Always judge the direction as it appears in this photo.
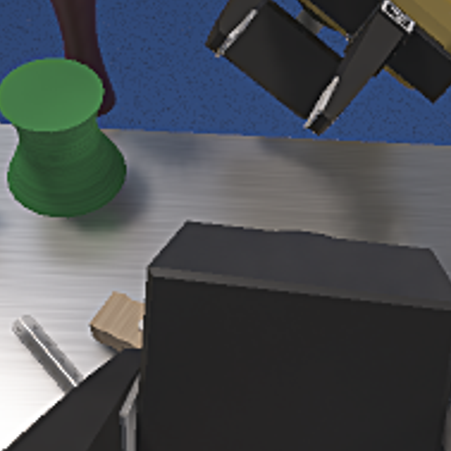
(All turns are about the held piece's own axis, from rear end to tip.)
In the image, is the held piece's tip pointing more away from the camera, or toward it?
away
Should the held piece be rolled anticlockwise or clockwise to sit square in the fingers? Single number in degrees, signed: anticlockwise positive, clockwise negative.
+6
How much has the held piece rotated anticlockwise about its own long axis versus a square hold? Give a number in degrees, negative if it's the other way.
-6
